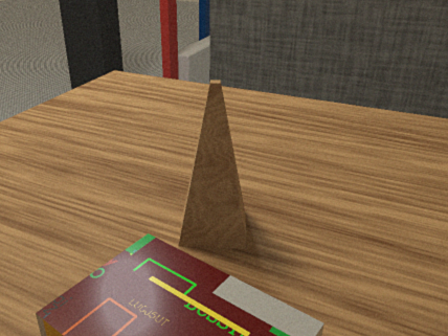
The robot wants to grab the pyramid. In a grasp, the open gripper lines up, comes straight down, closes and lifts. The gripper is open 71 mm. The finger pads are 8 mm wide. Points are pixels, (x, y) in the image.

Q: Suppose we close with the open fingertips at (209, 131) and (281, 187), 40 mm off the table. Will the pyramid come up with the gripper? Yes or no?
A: No
